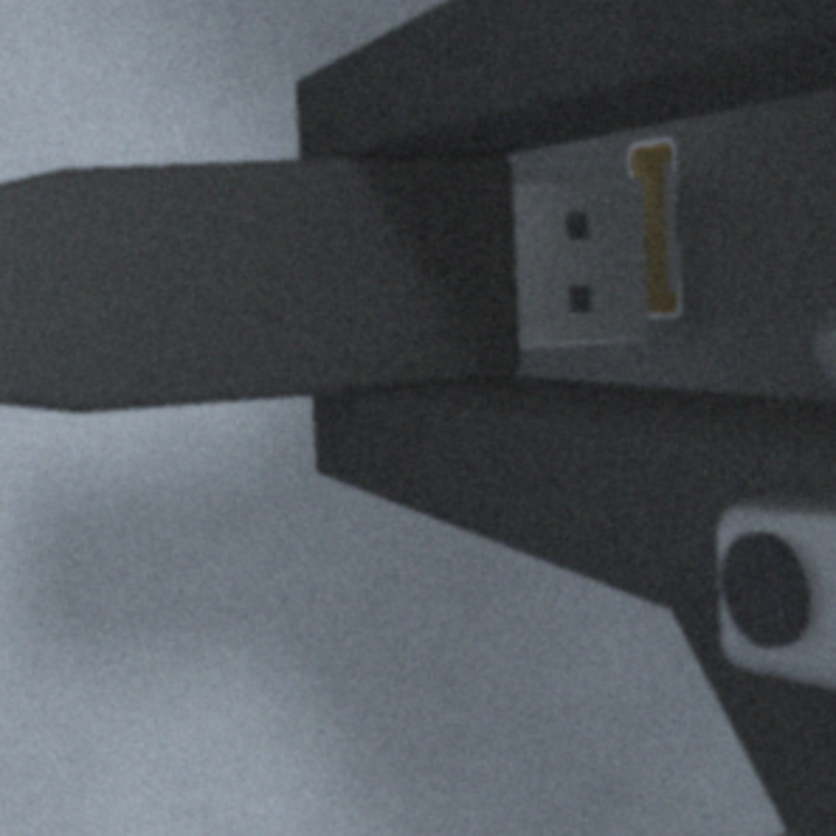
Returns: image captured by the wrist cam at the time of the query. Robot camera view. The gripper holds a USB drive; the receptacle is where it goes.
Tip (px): [630, 259]
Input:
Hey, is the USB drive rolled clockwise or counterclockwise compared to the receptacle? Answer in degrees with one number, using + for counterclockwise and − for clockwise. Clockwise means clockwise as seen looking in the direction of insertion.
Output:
0
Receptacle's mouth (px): [654, 229]
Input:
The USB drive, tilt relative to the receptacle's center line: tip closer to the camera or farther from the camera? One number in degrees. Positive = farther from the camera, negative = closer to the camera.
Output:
0
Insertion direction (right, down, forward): [0.97, -0.07, 0.23]
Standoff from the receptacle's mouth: 2.3 mm
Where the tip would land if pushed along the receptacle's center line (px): [657, 257]
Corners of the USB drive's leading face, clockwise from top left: [609, 181], [645, 176], [651, 340], [616, 339]
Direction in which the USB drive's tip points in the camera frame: [0.97, -0.07, 0.23]
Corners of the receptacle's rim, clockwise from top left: [630, 148], [672, 140], [679, 314], [637, 314]
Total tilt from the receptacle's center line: 0 deg
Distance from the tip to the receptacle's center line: 2.1 mm
